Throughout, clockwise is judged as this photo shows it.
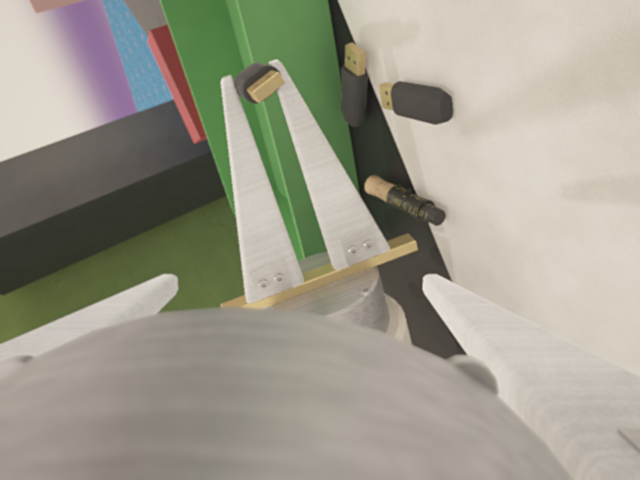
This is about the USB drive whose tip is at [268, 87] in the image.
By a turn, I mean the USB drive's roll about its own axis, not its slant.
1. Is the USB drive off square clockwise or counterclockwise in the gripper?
Counterclockwise
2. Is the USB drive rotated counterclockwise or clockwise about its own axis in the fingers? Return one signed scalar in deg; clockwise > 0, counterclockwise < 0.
-17.5
